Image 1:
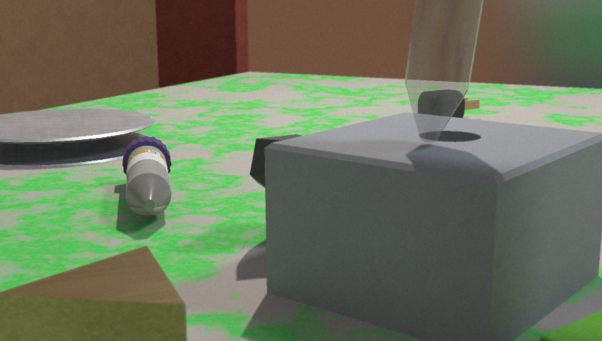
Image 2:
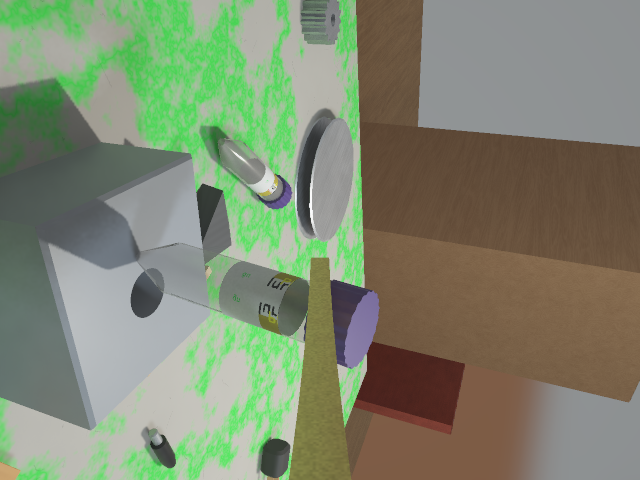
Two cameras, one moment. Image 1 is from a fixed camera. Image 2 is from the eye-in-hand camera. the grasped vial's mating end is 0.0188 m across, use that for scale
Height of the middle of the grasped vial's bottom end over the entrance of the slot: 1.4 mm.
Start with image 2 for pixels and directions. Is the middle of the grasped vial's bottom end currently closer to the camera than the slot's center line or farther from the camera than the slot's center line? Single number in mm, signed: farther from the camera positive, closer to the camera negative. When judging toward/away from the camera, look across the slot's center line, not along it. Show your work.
Image 2: tip at (141, 257), slot at (148, 292)
Image 1: tip at (427, 140), slot at (449, 136)
Let g be the gap along the axis, d the offset away from image 2's camera, and s the offset downward in image 2
s ≈ -12.5 mm
In image 2 it looks -6.0 mm out along the axis: 0.81 g + 0.59 d + 0.02 s = -6.0
In image 1 it looks -1.4 mm out along the axis: 0.98 g + 0.16 d + 0.07 s = -1.4
Solving: g = 1.4 mm, d = -11.6 mm
Answer: -11.6

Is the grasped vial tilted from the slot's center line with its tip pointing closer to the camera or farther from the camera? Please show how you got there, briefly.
If it were straight, the grasped vial would be seen about 52° from end-on
It's seen about 45° from end-on
Its tail end leans 52 - 45 = 7° closer to the camera, so its tip points farther from the camera
Answer: farther

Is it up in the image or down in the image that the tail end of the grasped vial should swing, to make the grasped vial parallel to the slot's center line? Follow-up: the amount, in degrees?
up, 5°
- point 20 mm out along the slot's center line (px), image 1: (451, 73)
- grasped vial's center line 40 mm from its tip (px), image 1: (448, 6)
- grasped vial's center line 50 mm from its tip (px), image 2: (250, 292)
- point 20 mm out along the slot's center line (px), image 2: (191, 303)
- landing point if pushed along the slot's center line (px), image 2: (137, 256)
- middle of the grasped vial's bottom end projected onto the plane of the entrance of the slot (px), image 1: (427, 144)
